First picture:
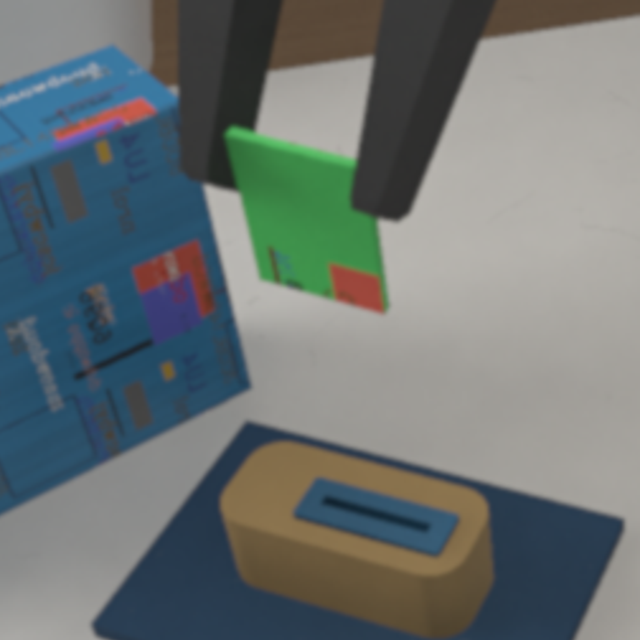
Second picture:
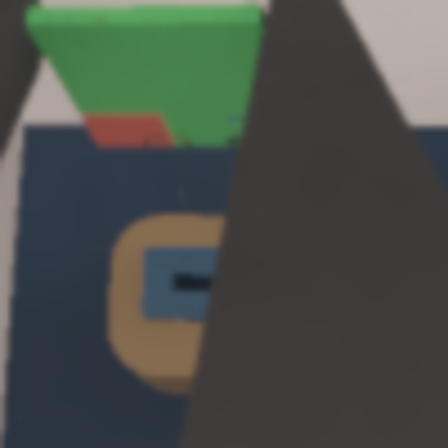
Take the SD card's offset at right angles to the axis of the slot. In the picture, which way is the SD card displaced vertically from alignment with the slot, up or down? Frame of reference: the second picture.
Up

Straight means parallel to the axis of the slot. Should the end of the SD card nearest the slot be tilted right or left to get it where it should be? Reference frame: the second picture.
left

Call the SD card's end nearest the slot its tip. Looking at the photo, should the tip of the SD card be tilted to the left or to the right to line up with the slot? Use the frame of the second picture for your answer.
To the left.

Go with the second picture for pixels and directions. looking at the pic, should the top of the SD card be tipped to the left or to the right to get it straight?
right

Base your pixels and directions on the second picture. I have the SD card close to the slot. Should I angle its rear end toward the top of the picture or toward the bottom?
Bottom

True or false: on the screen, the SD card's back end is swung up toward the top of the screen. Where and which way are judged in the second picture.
True

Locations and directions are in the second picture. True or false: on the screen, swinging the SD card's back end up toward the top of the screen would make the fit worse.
True
